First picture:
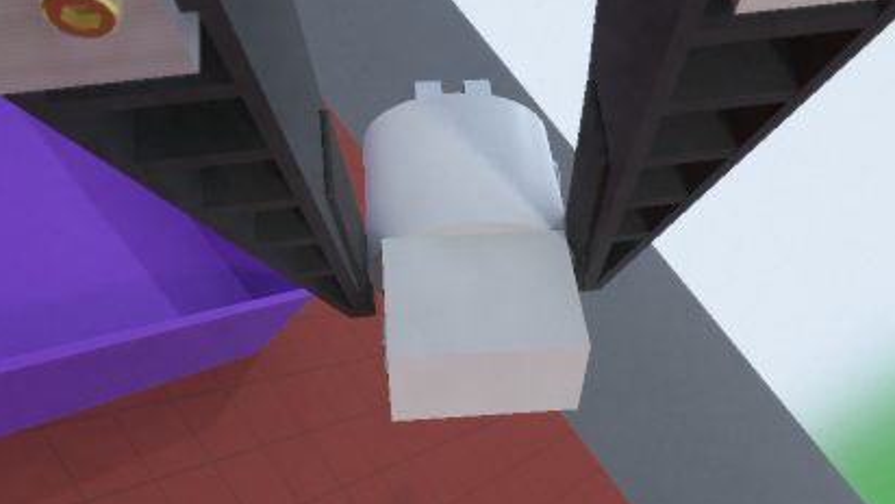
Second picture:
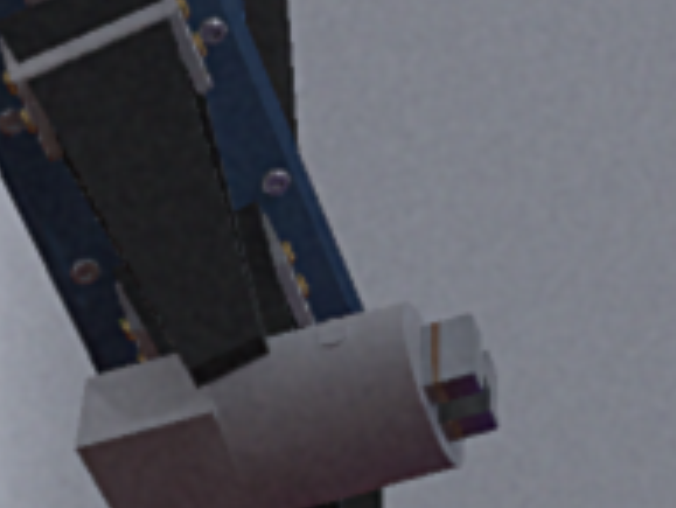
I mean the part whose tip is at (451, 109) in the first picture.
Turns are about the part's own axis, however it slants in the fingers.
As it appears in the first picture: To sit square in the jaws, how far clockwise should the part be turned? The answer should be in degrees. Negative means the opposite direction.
-5
